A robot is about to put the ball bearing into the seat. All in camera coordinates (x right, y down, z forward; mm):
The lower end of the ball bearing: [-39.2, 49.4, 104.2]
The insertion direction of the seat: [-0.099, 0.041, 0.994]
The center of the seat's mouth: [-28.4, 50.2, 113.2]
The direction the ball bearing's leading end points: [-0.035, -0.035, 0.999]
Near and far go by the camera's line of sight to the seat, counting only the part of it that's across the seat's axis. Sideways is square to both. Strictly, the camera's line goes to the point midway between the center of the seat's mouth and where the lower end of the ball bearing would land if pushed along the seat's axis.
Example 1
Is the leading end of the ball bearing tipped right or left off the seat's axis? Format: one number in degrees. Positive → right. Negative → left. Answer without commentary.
1

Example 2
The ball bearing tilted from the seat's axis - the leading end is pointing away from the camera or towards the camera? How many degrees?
6° towards

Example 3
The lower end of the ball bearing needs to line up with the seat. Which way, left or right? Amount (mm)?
10.6 mm right
